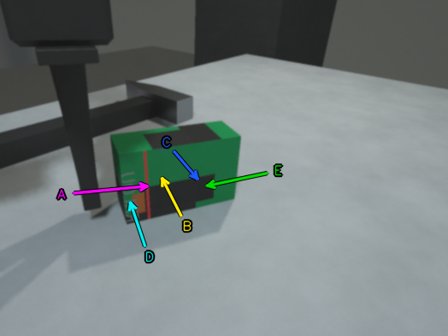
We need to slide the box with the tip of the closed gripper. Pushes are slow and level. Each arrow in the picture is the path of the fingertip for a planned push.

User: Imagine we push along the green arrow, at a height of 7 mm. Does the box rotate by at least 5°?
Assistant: No.
